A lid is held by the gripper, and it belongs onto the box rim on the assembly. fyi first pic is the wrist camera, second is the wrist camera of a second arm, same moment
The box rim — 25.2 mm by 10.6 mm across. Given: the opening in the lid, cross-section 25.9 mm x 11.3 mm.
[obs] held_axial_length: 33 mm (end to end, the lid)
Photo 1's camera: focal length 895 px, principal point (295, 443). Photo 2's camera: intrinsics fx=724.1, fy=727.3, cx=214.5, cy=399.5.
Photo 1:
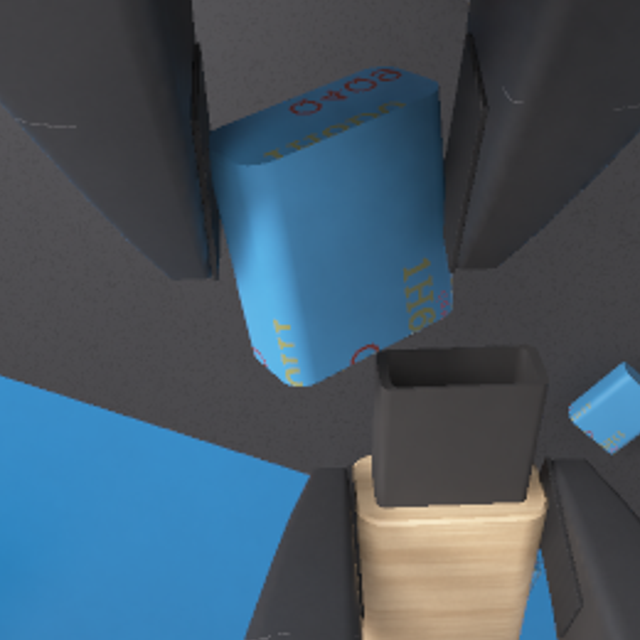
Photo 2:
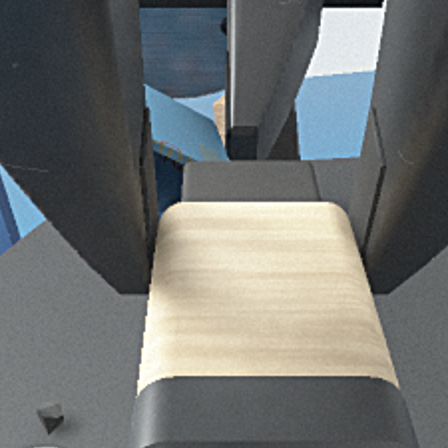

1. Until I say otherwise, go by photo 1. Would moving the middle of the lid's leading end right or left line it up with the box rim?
Right
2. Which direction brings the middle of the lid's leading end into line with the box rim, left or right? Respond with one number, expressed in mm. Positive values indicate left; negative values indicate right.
-16.4
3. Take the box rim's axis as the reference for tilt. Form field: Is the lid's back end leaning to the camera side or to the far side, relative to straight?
The back end leans 2° to the camera side.
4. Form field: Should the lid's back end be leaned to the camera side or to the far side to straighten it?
The back end should be leaned 2° to the far side.
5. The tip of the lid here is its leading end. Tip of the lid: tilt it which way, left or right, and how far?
8° to the left
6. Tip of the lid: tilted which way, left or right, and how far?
8° to the right
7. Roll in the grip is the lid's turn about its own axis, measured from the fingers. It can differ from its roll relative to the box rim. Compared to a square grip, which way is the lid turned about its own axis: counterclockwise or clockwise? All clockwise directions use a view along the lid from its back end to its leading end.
Counterclockwise
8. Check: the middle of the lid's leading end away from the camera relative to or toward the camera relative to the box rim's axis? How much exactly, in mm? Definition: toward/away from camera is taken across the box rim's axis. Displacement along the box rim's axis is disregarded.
0.0 mm
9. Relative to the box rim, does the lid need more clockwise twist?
Yes.
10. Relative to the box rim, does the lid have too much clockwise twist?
No.
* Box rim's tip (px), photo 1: (460, 367)
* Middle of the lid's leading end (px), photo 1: (353, 329)
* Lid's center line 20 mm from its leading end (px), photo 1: (335, 207)
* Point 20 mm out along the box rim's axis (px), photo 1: (474, 248)
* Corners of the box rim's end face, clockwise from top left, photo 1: (374, 350), (535, 344), (551, 384), (381, 390)
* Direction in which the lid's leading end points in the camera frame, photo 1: [0.17, 0.74, 0.65]
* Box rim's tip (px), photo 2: (248, 187)
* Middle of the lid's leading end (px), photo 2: (168, 187)
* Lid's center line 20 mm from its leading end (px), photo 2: (159, 148)
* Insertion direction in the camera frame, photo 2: [0.00, 0.65, -0.76]
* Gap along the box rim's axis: 5.8 mm
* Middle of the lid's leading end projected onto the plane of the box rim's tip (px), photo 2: (166, 199)
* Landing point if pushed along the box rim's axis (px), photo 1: (353, 361)
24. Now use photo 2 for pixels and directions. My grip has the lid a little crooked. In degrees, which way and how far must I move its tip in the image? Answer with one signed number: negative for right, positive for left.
8°
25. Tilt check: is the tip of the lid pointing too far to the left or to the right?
right
